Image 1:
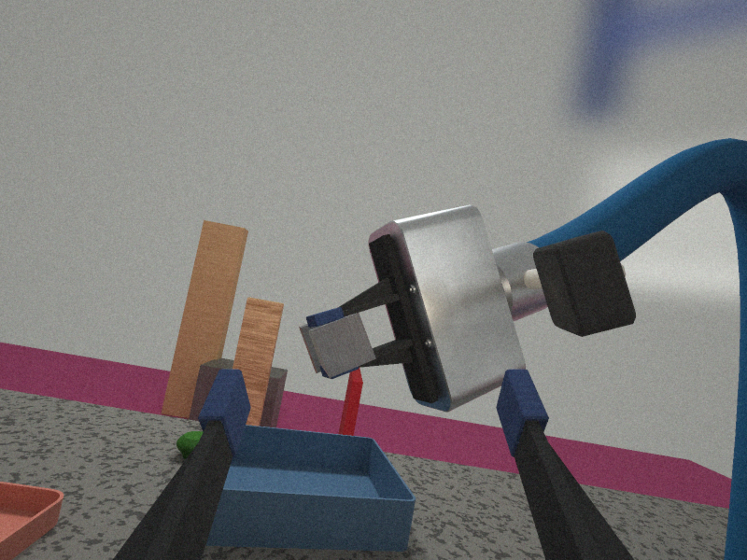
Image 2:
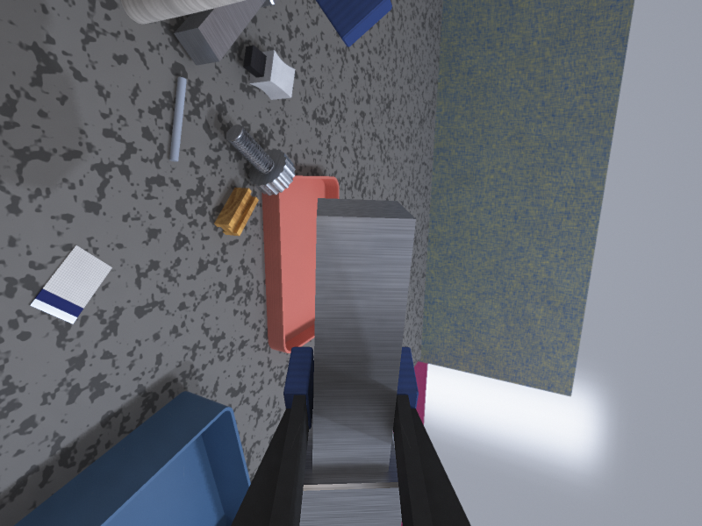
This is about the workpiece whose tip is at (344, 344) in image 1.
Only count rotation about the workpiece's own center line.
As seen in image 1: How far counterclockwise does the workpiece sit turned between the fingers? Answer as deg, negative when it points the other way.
4
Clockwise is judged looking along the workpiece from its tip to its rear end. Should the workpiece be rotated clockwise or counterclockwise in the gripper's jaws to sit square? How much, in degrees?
Clockwise, 4°
